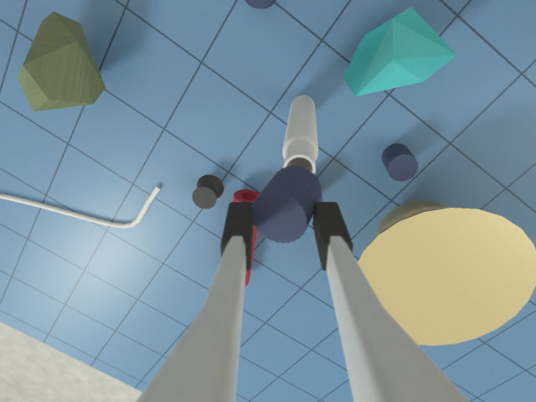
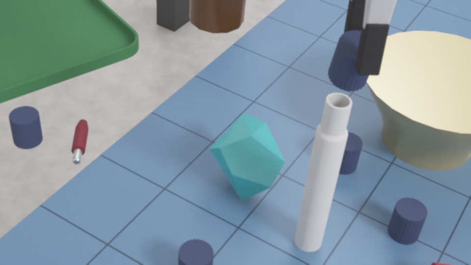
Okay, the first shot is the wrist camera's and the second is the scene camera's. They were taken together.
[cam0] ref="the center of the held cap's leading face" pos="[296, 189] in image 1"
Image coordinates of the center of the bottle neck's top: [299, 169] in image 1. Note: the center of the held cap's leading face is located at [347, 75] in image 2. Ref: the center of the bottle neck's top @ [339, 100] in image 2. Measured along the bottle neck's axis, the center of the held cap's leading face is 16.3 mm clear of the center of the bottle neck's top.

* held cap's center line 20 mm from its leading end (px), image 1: [280, 215]
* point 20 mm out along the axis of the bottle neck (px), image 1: [298, 190]
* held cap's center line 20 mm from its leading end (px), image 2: [357, 48]
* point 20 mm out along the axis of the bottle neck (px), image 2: [346, 68]
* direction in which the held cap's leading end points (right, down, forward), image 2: [-0.11, 0.57, 0.82]
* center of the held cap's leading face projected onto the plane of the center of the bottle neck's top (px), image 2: [341, 101]
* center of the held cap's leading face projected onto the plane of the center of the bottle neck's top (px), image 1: [297, 172]
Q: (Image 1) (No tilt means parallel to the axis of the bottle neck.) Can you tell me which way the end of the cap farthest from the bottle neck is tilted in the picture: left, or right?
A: Left
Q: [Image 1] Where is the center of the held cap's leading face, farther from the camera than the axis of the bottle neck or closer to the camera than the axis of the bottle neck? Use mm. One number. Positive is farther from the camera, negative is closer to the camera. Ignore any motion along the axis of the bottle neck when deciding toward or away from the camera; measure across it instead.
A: 1.2
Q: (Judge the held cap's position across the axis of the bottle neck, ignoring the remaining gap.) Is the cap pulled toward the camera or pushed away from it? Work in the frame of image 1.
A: pushed
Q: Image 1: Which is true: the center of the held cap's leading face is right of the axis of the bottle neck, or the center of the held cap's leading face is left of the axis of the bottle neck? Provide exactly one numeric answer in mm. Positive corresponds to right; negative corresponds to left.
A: -0.8
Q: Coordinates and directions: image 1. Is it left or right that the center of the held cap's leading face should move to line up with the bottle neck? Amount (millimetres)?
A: right, 0.8 mm
